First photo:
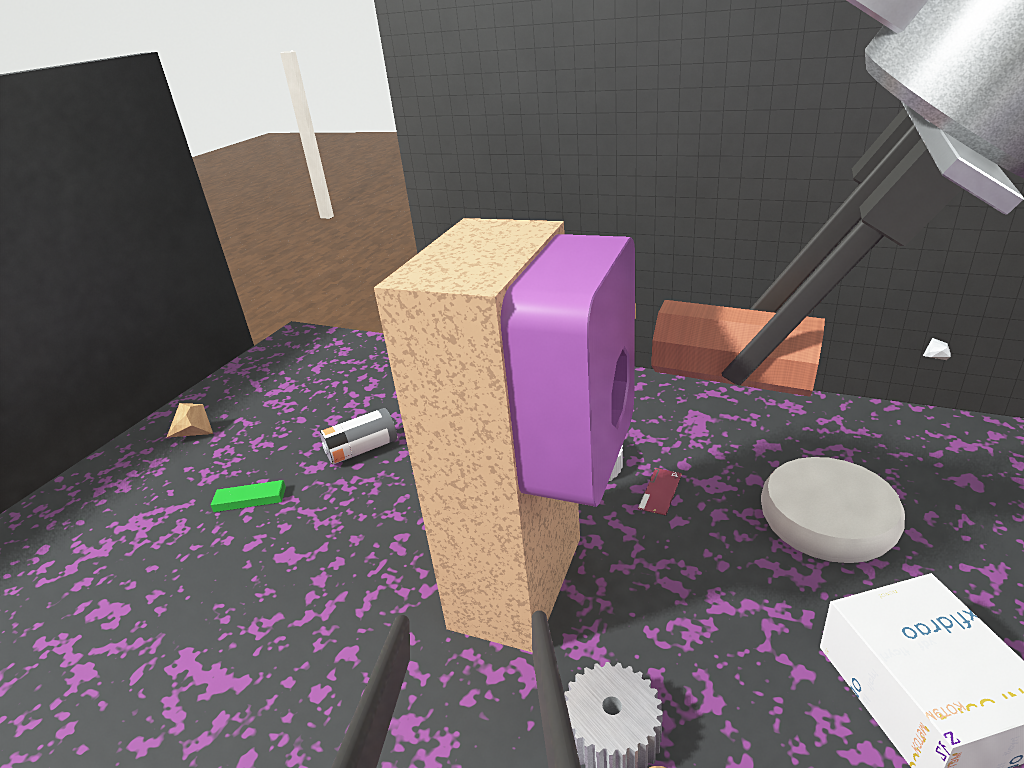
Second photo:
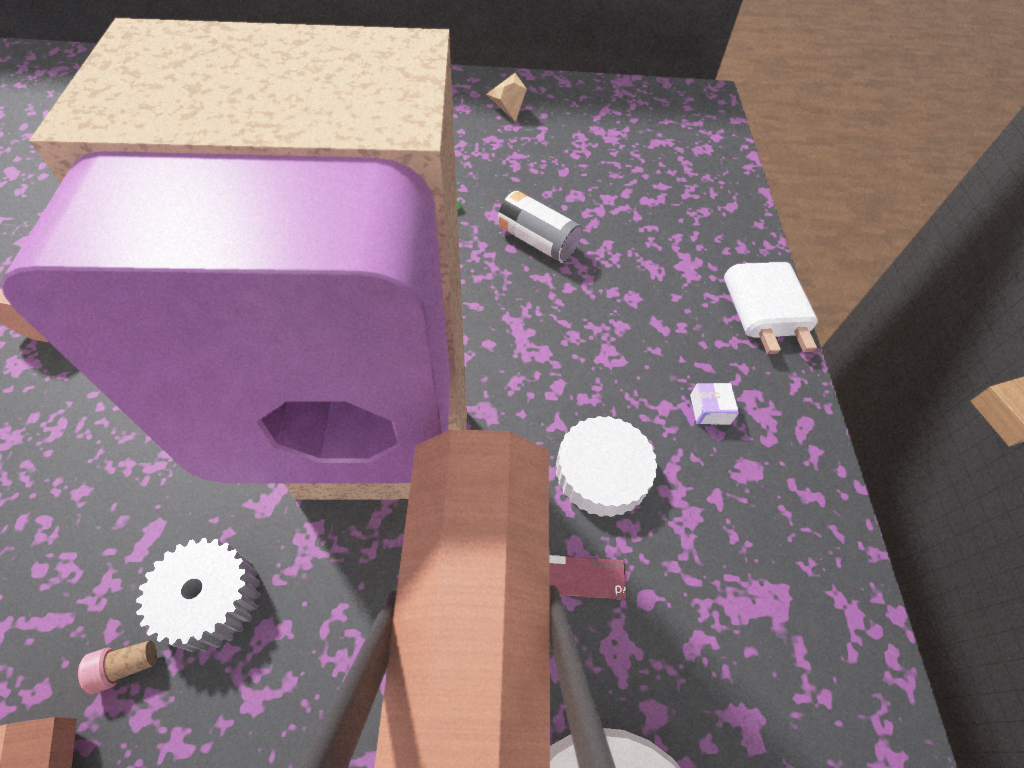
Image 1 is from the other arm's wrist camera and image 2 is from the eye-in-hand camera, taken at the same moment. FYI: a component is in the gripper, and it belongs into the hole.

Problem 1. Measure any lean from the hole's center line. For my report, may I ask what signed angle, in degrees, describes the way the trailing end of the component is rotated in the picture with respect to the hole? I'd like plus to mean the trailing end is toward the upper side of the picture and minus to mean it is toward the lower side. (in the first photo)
-3°
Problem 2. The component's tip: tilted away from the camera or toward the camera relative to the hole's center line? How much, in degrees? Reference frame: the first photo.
Away, 2°
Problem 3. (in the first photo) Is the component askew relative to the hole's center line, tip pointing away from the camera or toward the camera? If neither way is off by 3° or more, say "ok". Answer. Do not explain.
ok
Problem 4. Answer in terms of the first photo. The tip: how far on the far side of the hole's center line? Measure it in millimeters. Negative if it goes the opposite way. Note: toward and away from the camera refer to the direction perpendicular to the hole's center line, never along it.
32
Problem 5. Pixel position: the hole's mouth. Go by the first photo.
[620, 388]
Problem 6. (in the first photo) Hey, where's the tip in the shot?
[659, 336]
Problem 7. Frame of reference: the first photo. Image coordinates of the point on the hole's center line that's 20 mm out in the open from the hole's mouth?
[666, 393]
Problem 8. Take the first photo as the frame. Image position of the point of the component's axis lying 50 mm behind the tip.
[769, 351]
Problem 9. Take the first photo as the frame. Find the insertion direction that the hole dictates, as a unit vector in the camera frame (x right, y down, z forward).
[-0.93, -0.11, 0.35]
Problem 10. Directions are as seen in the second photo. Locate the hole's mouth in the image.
[331, 435]
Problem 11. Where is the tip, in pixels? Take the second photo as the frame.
[482, 458]
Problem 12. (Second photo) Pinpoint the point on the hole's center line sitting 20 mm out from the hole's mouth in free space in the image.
[319, 506]
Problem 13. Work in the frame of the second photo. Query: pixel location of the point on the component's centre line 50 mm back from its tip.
[469, 678]
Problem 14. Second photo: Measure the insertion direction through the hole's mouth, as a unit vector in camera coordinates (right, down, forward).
[-0.02, -0.84, 0.54]
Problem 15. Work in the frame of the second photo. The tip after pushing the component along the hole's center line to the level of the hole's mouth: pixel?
[483, 424]
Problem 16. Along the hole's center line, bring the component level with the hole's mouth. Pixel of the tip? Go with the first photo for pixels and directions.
[639, 334]
